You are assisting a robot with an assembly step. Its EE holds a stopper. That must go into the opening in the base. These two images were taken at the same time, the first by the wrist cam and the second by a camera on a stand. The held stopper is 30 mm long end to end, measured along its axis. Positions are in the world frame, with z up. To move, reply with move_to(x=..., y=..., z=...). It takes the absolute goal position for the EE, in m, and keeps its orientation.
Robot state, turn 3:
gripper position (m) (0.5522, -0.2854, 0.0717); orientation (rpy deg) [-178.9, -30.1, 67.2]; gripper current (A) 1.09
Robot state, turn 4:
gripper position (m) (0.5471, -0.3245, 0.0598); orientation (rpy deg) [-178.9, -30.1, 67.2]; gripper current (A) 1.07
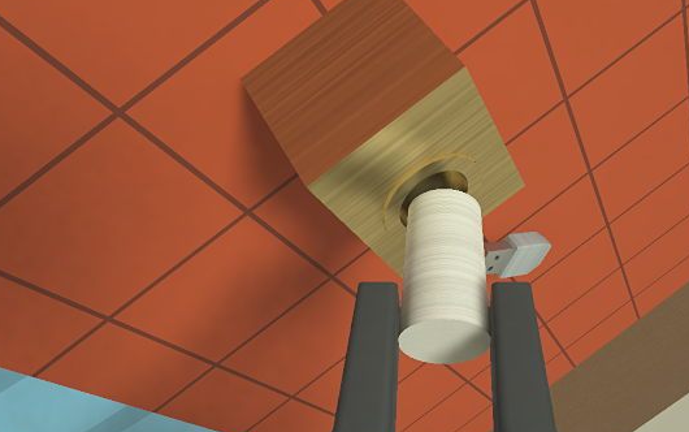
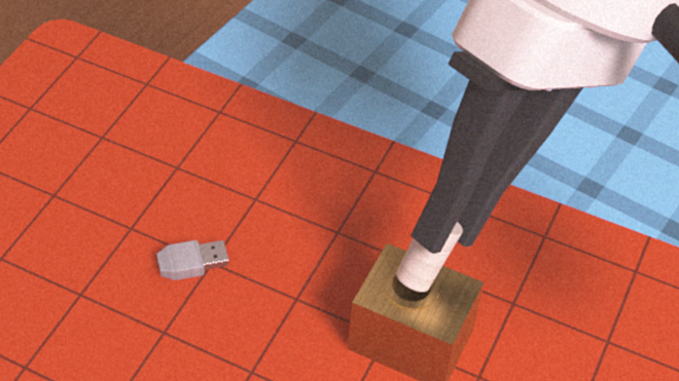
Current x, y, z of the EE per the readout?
(0.5471, -0.3245, 0.0598)

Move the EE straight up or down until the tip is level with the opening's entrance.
move_to(x=0.5471, y=-0.3245, z=0.0559)

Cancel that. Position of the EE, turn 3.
(0.5522, -0.2854, 0.0717)
